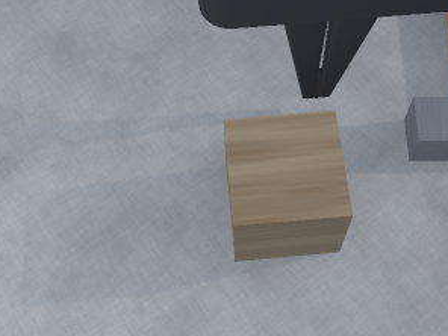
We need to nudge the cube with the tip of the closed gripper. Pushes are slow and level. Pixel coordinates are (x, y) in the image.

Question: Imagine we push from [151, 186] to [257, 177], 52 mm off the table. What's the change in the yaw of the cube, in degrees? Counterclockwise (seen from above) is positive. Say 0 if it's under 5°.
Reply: 0
